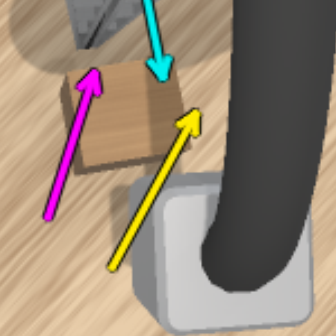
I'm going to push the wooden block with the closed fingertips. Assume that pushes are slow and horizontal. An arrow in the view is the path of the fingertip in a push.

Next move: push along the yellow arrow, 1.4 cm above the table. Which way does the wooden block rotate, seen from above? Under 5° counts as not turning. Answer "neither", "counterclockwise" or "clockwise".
counterclockwise
